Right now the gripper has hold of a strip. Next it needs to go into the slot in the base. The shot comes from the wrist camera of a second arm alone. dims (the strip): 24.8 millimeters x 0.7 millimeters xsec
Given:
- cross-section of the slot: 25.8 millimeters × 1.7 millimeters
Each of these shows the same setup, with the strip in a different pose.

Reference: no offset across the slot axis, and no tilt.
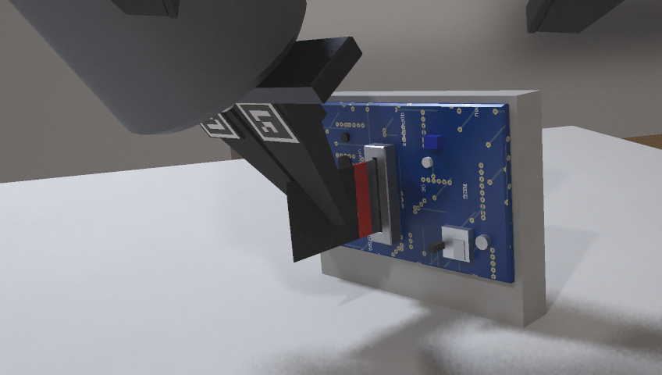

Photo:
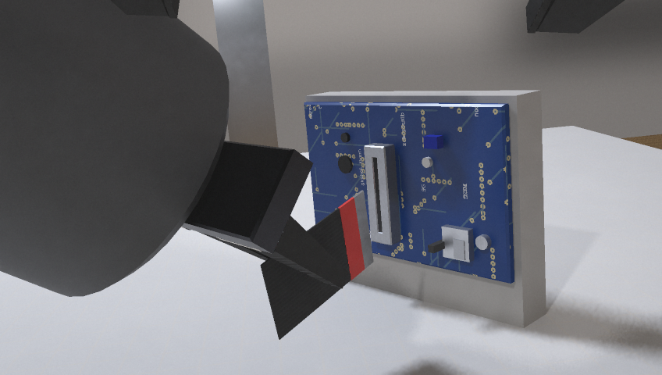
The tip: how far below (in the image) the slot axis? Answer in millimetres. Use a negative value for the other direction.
8.3

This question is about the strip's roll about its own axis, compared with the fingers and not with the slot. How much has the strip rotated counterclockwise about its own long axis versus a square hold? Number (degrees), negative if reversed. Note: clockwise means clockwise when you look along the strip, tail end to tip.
-9.6

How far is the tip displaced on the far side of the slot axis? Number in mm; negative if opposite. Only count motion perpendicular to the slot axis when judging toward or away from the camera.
-22.5

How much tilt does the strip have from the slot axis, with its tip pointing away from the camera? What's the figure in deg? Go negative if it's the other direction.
-5.7
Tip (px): [367, 227]
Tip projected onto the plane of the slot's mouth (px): [433, 203]

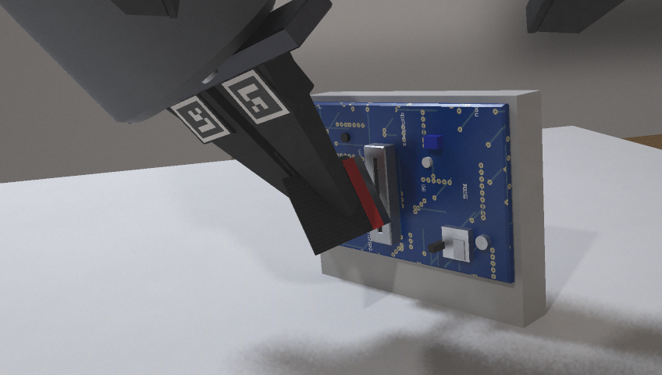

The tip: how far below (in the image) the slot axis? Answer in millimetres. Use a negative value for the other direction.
-2.4

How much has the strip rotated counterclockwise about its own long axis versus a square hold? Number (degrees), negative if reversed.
12.8

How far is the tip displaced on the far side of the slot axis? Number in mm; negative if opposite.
-0.9

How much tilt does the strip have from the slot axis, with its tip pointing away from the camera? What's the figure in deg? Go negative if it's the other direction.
6.6
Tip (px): [375, 188]
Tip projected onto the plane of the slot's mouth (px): [376, 188]

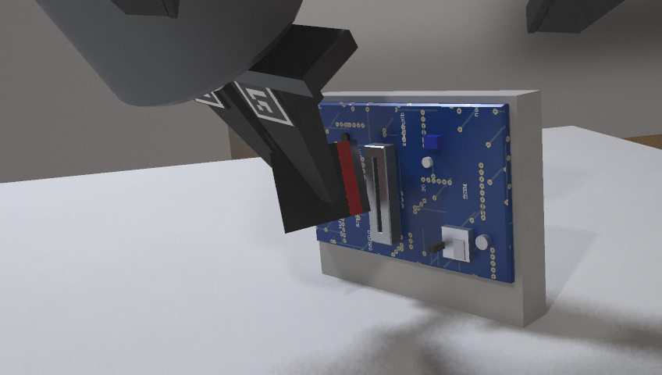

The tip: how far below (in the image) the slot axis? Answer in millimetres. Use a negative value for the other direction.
-7.9

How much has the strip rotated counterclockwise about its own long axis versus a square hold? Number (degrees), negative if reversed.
20.3

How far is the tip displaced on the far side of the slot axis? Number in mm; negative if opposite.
2.8

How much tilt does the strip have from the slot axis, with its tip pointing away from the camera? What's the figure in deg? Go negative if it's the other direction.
2.8
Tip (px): [363, 175]
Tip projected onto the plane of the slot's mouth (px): [364, 175]

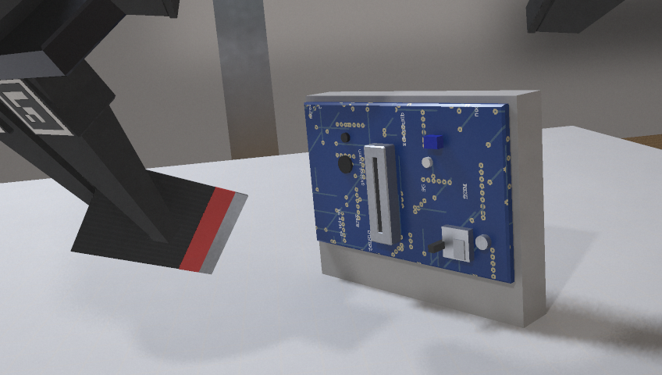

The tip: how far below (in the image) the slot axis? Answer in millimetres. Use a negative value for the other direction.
-1.9

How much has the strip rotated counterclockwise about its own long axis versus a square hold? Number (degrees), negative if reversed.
-25.6

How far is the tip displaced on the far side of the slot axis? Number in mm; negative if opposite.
-7.0
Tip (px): [229, 235]
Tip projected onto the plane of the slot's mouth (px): [389, 185]

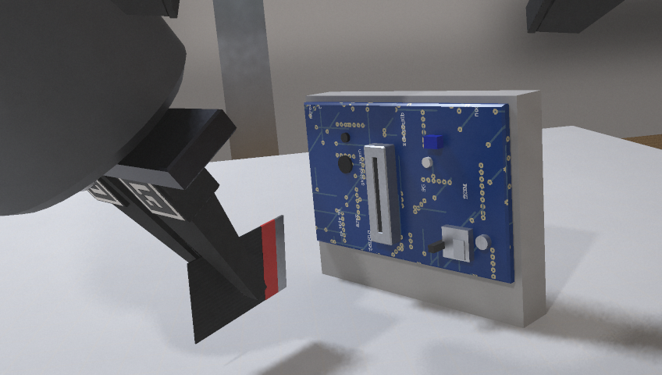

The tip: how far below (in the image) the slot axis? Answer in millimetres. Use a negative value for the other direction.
7.6

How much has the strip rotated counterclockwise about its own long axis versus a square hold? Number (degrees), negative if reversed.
-9.8

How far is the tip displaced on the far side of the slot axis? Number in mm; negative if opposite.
8.2

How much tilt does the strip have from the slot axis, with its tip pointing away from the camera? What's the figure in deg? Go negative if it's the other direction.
6.6
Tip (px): [284, 251]
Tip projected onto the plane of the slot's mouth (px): [368, 222]

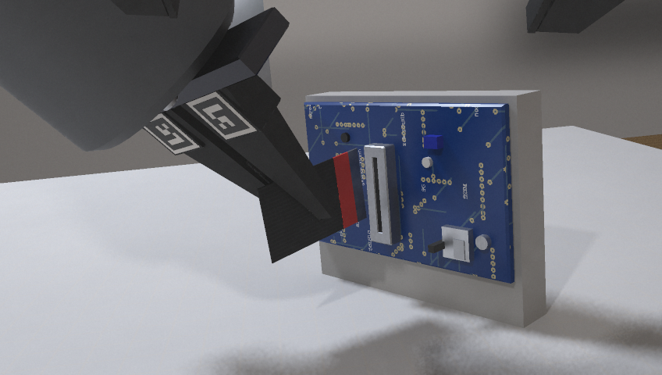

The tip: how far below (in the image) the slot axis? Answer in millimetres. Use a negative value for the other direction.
-5.4

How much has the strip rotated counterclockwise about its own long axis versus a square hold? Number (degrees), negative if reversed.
-16.6

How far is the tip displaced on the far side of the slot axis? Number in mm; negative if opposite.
-1.9

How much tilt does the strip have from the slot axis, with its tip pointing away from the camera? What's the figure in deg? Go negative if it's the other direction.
-8.9
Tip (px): [361, 183]
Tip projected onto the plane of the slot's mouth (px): [376, 179]

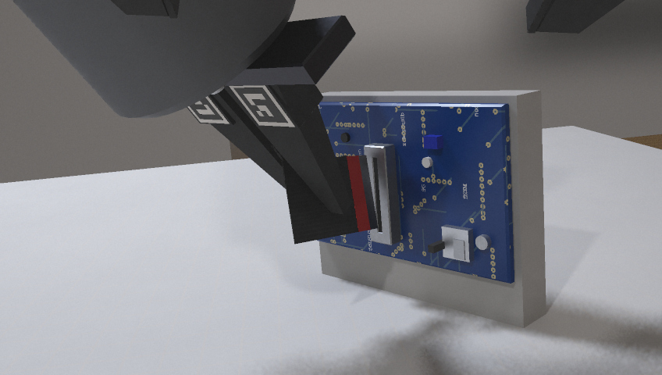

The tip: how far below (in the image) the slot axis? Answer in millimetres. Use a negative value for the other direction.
-1.9

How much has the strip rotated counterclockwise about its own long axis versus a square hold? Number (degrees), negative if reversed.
13.4

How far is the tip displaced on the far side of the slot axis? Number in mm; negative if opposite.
-0.7

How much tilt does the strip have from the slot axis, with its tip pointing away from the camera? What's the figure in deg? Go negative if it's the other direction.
6.5
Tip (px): [371, 191]
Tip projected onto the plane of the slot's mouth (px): [376, 189]
